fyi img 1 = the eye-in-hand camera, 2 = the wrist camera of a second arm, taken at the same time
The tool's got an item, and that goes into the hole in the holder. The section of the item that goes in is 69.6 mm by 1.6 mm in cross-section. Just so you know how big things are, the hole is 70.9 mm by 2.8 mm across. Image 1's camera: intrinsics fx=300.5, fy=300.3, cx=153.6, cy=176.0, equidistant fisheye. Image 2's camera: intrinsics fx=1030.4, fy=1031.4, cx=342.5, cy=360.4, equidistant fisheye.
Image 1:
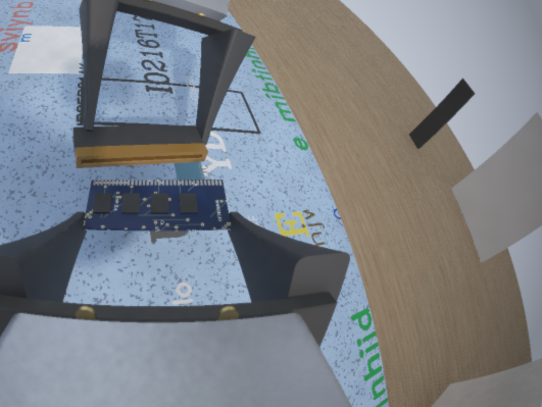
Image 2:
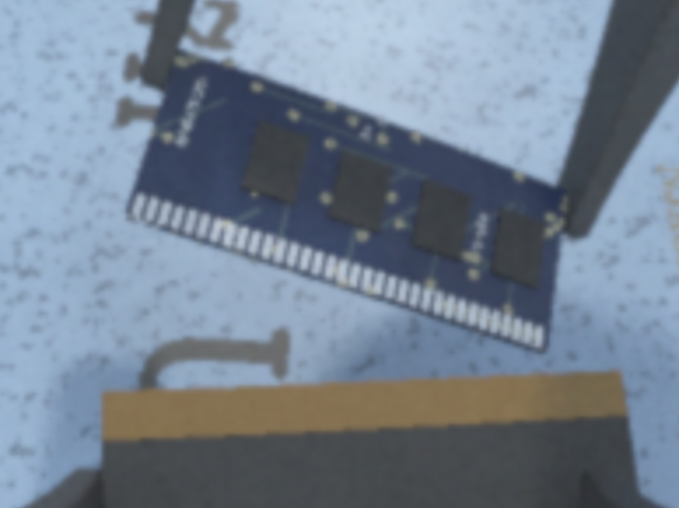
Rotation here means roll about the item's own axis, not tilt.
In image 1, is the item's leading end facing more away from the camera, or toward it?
Away
